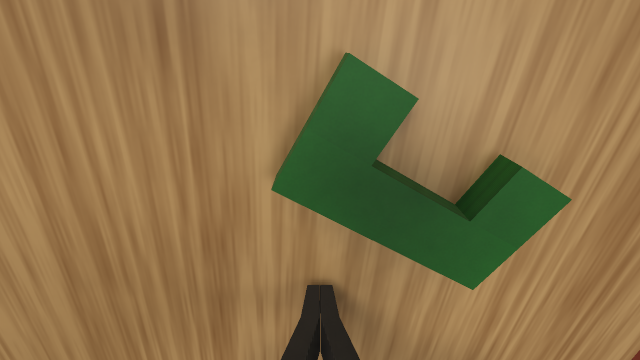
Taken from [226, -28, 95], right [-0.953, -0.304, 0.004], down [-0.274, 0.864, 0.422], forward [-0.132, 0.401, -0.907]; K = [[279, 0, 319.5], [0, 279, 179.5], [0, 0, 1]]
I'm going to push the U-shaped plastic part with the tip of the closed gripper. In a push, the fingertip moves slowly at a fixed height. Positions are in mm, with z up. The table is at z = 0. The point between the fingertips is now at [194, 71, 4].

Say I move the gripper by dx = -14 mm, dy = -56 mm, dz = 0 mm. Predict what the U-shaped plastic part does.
It slides along with almost no turn.
